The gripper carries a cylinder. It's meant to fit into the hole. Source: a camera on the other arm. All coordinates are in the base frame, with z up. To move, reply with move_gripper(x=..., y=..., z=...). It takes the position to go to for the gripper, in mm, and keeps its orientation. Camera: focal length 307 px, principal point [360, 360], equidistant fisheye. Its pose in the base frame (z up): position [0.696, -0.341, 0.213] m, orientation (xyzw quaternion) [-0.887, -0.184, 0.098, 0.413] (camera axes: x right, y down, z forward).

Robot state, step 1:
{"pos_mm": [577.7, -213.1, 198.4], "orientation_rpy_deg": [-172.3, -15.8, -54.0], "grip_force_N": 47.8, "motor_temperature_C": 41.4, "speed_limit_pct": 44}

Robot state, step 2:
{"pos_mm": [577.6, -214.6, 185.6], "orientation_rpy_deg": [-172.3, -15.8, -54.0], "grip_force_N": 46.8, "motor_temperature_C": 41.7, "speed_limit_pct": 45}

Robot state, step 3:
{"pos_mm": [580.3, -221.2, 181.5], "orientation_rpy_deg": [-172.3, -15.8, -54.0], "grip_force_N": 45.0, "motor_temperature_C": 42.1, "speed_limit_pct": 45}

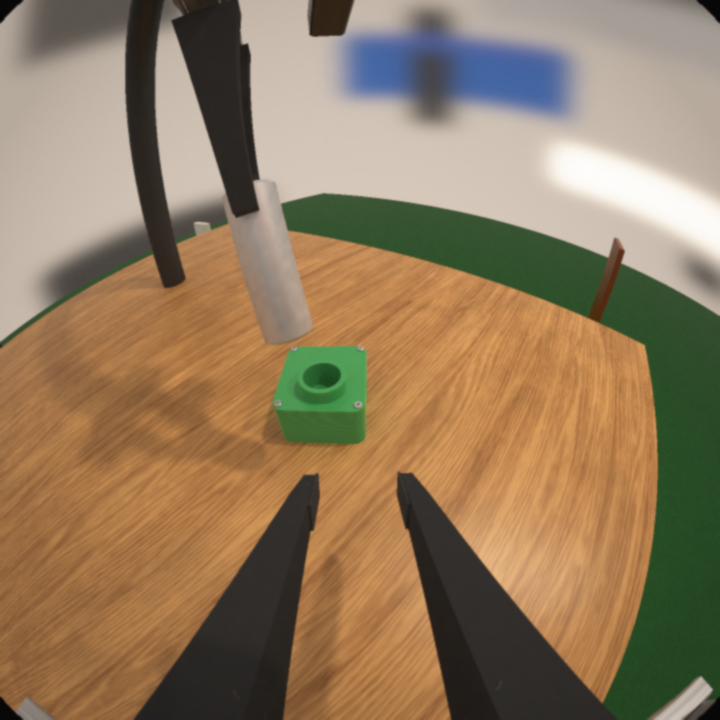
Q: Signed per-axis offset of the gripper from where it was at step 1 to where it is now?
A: [2.6, -8.1, -16.9]
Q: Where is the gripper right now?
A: [580.3, -221.2, 181.5]
